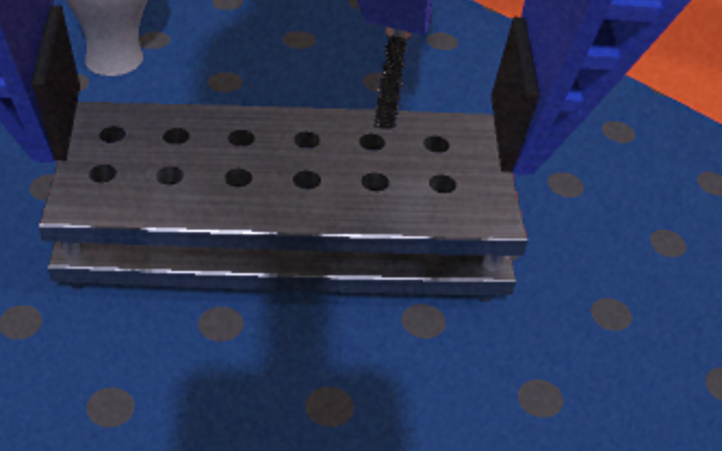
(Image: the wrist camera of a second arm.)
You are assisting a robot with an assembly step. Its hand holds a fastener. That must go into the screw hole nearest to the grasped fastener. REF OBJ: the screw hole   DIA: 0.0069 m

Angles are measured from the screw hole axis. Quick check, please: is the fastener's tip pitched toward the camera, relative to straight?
Yes
